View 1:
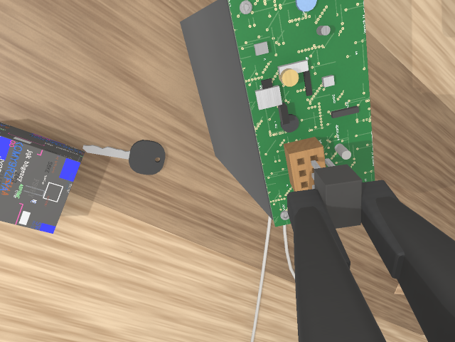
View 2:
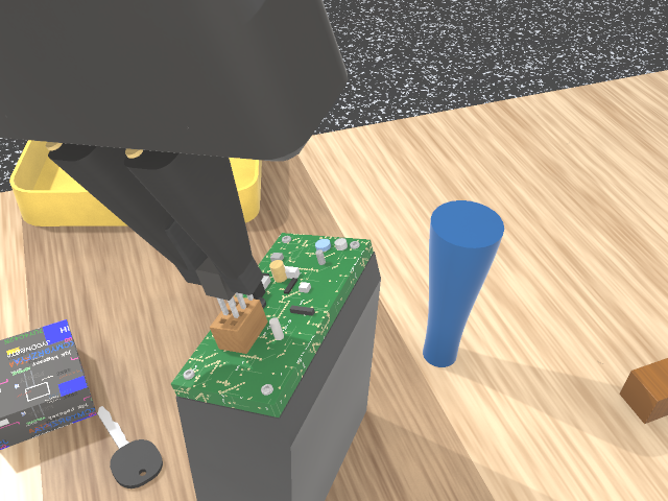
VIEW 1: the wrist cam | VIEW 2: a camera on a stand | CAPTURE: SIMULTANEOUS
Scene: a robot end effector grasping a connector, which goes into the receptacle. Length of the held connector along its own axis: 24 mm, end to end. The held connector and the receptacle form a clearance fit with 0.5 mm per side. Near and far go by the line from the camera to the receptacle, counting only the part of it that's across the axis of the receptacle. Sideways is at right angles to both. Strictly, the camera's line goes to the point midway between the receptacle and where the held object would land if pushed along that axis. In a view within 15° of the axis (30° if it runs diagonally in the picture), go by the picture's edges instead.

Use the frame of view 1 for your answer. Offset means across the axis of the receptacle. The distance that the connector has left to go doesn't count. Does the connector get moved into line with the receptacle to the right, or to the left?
left
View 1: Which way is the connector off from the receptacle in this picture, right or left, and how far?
Right, 3.1 mm
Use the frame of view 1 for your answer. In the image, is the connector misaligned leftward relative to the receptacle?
No
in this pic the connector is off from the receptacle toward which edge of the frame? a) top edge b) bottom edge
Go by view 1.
a
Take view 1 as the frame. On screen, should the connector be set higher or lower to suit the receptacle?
lower
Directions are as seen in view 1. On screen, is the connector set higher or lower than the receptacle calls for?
higher
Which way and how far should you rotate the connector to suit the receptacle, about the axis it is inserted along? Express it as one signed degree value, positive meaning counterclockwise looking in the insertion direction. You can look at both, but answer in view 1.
+5°
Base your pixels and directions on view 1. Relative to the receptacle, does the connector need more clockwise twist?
No.
